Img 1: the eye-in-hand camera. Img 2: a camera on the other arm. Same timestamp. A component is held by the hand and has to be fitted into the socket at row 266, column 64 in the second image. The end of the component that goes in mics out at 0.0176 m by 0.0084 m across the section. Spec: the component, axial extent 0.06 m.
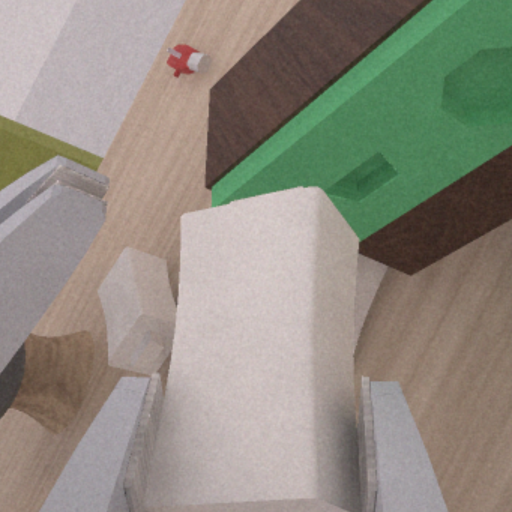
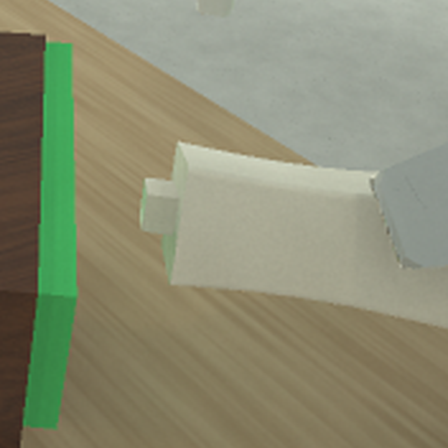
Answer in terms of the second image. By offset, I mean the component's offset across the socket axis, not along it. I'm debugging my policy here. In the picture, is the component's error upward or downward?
Upward
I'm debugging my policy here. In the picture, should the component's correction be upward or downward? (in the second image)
Downward
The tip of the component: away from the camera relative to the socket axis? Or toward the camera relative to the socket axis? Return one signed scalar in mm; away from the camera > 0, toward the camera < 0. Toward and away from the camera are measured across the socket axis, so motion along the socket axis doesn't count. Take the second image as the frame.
-20.3
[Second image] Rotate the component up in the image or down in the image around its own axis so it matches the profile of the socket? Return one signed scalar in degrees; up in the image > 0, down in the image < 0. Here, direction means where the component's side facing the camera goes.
-26
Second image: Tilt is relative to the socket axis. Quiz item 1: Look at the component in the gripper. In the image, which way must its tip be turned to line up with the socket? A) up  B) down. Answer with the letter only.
B
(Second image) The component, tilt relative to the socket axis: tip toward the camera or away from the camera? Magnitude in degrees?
away, 5 deg
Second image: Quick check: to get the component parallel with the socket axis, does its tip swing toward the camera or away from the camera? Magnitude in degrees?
toward, 5 deg
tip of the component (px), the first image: [274, 203]
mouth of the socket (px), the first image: [364, 181]
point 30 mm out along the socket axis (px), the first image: [379, 290]
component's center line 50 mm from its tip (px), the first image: [260, 449]
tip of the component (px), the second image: [143, 204]
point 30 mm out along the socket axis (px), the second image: [193, 277]
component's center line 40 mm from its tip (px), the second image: [340, 233]
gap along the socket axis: 14.3 mm
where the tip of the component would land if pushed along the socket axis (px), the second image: [76, 198]
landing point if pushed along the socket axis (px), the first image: [272, 152]
